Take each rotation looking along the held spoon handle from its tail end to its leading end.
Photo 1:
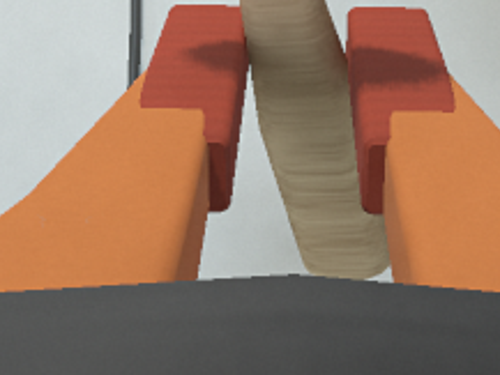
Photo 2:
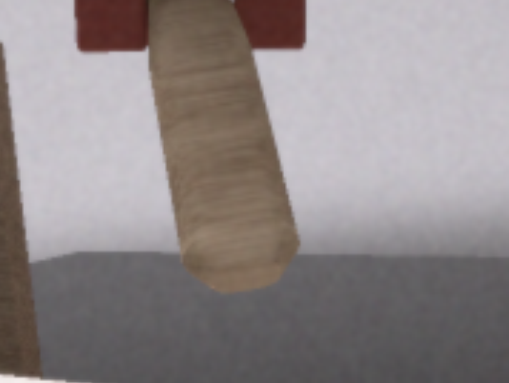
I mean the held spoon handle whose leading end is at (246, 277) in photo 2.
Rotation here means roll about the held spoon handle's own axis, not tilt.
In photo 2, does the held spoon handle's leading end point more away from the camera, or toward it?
toward
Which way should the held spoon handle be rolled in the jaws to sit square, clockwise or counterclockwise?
counterclockwise
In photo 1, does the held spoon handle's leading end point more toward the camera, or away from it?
away
